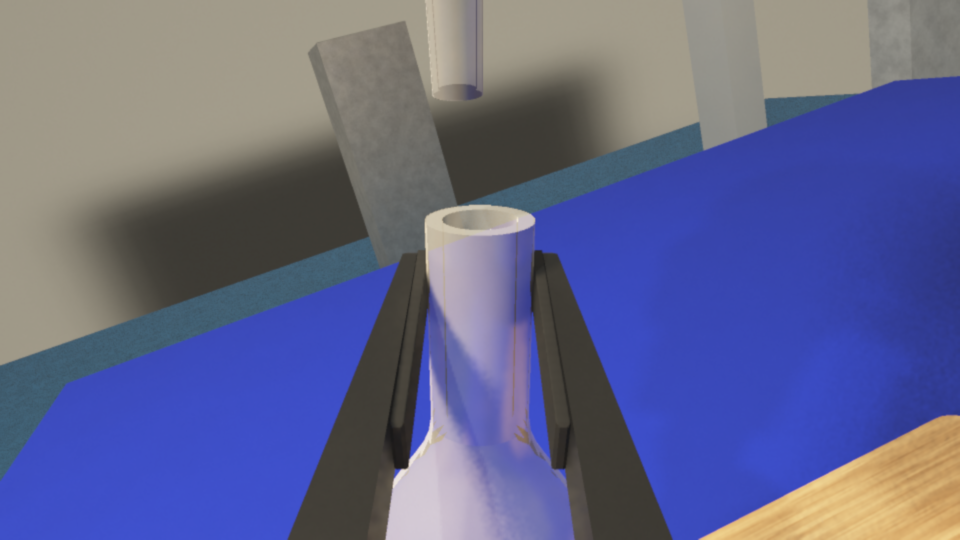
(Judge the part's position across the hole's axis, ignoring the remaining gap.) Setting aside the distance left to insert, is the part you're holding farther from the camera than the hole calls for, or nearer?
Nearer
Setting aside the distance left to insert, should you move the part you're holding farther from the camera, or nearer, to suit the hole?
Farther
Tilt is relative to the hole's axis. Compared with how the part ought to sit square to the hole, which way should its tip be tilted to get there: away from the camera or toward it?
Toward it
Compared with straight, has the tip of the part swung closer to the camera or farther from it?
farther
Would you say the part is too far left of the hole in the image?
Yes
